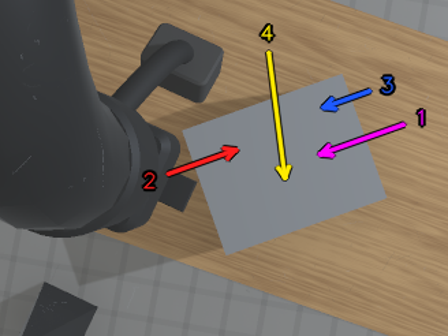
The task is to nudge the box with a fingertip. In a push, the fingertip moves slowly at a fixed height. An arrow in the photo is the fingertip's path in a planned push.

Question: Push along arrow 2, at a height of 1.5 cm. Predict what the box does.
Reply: It slides, and turns clockwise by about 10° (seen from above).
